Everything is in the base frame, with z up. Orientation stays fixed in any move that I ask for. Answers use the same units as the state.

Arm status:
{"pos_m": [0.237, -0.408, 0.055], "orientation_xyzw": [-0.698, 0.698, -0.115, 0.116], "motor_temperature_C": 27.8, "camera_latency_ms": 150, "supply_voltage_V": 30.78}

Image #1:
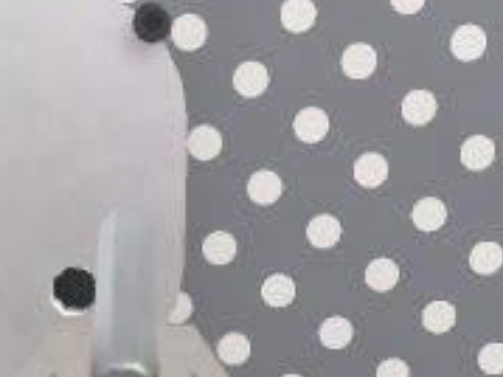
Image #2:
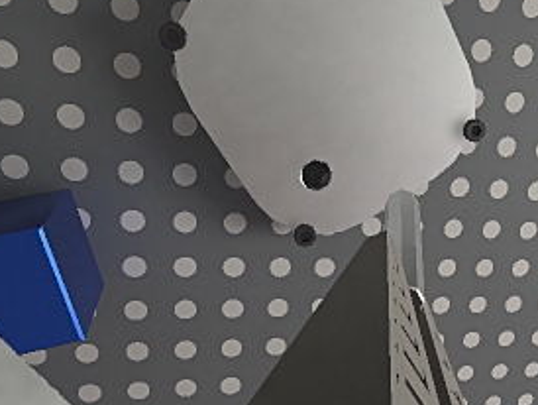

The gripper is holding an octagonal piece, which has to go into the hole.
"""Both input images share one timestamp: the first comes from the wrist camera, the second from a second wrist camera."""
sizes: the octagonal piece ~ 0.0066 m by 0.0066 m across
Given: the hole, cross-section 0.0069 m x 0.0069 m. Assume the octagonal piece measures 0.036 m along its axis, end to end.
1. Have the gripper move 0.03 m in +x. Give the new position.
[0.267, -0.408, 0.055]
